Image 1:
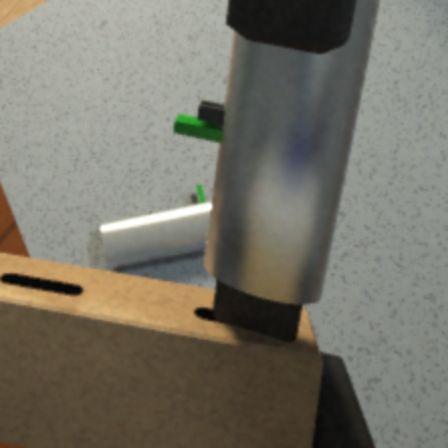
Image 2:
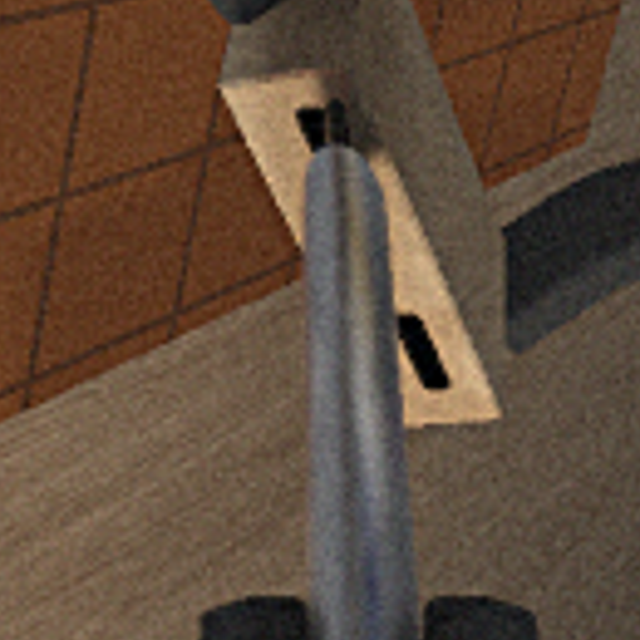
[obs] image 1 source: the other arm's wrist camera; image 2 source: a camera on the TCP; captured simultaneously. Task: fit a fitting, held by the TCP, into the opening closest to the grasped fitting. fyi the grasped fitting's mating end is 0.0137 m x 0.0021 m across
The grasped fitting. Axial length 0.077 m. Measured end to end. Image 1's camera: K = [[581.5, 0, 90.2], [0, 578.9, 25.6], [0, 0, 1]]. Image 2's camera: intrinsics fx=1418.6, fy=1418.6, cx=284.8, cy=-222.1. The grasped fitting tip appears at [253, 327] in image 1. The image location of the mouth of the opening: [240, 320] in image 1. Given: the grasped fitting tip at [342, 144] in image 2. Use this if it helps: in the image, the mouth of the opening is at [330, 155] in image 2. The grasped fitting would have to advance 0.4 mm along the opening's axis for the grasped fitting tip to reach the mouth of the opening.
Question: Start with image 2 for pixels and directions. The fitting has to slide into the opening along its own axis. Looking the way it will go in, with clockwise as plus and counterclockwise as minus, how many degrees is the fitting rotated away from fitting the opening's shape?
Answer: +10°

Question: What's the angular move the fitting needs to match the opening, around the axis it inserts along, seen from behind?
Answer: 10 degrees counterclockwise

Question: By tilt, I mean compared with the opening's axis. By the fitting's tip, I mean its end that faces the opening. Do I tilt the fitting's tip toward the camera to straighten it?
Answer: Yes.

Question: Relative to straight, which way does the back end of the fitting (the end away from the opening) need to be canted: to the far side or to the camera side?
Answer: Far side

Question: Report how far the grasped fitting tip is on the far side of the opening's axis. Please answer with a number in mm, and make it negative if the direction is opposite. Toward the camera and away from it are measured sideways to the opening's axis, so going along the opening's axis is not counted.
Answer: -3

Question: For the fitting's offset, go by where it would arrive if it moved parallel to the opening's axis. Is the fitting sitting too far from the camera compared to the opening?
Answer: No

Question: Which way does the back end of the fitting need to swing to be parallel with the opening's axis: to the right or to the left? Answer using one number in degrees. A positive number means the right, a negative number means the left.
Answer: -8

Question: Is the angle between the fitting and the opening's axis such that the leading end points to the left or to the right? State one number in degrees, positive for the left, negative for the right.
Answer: 8

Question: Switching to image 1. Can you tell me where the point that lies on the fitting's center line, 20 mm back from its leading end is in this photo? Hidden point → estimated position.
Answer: [270, 222]

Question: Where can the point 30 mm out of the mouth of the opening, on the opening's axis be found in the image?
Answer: [260, 150]

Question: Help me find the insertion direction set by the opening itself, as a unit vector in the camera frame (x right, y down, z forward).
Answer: [-0.08, 0.99, 0.12]

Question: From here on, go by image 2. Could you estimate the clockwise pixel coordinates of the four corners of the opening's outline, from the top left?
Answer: [290, 108], [324, 103], [368, 200], [335, 204]

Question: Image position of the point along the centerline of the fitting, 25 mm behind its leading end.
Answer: [351, 341]

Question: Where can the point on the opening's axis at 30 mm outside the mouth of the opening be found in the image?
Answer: [292, 407]

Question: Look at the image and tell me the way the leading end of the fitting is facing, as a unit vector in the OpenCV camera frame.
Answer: [0.00, -0.50, 0.86]

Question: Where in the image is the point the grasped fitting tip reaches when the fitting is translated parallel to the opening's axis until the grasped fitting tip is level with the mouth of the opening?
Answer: [342, 141]

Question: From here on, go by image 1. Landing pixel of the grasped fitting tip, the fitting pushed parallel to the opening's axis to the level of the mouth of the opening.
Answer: [252, 329]

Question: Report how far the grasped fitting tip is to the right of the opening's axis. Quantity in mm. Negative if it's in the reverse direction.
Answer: 2

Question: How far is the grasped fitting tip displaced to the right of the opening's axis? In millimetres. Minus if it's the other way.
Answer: 2
